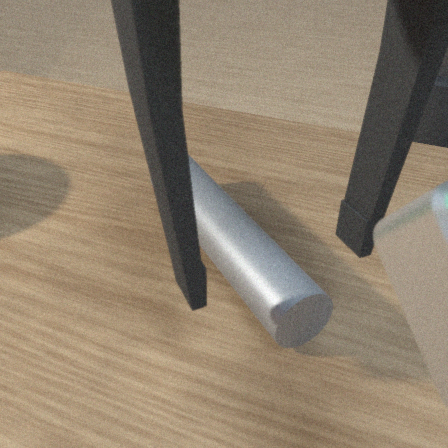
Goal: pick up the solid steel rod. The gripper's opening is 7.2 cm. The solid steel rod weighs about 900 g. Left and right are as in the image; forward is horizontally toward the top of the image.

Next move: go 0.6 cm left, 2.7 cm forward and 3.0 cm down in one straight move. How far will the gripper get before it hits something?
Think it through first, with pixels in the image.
Path of the gripper's tip: (276, 267) to (255, 276)
Height above the table: 4.3 cm to 1.3 cm
Nothing is in the way.
Answer: All the way
